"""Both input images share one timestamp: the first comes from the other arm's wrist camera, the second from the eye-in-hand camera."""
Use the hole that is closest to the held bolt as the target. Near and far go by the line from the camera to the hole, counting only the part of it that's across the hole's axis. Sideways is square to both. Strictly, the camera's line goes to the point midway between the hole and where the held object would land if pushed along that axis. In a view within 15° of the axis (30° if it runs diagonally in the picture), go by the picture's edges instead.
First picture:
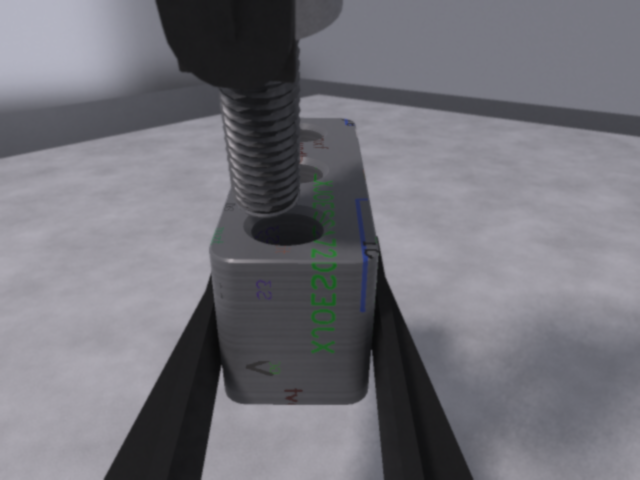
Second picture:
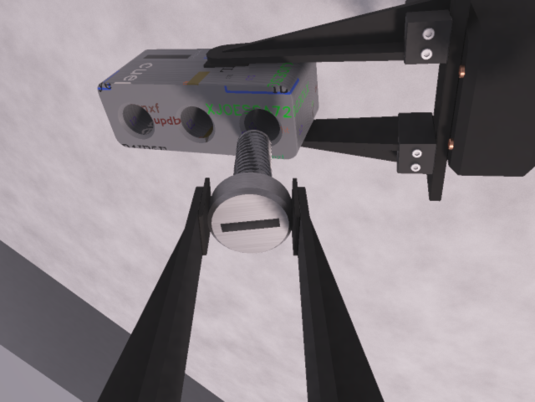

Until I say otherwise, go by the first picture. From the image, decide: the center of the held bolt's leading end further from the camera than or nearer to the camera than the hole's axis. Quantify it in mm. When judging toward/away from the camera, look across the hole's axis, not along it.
2 mm further

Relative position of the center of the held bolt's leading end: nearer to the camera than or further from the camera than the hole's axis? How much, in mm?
2 mm further

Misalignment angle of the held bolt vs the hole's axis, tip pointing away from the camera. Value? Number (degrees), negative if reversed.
19
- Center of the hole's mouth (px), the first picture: x=287, y=223
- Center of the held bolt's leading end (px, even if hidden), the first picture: x=266, y=195
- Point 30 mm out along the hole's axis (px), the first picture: x=284, y=96
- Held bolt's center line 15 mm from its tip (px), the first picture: x=263, y=144
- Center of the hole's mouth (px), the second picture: x=260, y=127
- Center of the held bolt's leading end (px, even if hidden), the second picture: x=254, y=144
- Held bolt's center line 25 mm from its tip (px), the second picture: x=252, y=175
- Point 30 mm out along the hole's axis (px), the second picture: x=236, y=165
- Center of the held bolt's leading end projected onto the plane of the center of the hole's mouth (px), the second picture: x=258, y=136
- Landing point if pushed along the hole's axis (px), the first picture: x=267, y=220

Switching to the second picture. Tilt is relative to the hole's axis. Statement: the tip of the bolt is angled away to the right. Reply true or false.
false
